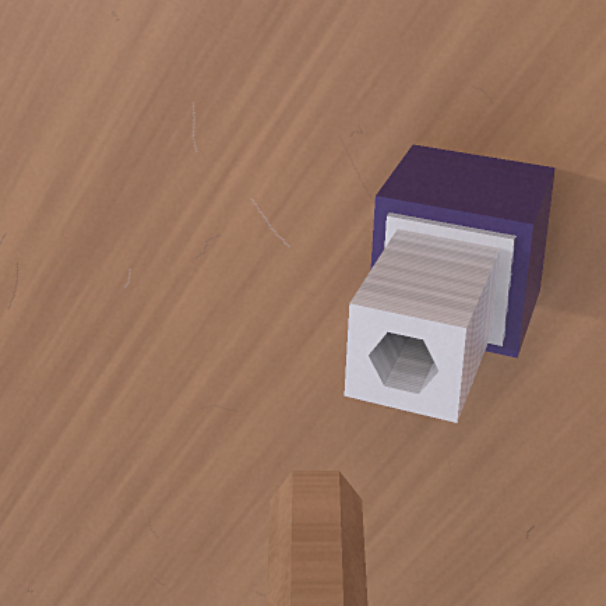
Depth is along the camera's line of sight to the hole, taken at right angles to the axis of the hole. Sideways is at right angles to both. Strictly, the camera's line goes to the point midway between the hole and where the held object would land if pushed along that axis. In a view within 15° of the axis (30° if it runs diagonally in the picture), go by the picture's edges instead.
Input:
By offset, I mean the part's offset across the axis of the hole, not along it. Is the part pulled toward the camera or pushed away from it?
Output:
pulled
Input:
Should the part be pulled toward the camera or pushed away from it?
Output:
pushed
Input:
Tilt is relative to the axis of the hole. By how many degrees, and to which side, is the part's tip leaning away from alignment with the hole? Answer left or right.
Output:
21 degrees, left
